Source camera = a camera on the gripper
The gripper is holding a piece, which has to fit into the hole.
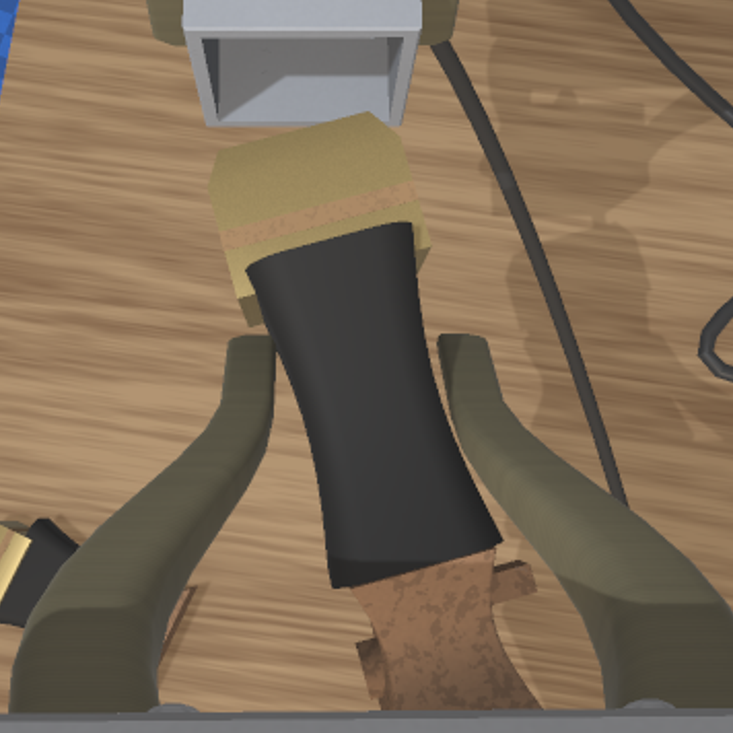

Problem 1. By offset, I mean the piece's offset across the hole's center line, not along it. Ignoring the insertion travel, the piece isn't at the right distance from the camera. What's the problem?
It's too far from the camera.

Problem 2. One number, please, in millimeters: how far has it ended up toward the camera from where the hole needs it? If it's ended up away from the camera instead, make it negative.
-2.3 mm

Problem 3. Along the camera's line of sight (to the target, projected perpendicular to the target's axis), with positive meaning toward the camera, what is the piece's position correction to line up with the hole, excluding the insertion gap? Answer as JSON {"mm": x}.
{"mm": 2.3}

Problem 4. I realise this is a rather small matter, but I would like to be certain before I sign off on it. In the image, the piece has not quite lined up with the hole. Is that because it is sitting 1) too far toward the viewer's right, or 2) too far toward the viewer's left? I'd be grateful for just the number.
2

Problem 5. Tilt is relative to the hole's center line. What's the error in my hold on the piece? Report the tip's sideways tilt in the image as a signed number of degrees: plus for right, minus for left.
-15.1°

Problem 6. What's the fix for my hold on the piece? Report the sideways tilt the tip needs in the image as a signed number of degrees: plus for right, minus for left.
15.1°

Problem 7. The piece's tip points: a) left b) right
a

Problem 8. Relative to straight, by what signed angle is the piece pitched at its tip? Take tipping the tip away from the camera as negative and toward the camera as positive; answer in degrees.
+4.3°

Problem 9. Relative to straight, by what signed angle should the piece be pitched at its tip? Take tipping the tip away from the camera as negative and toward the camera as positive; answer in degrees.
-4.3°
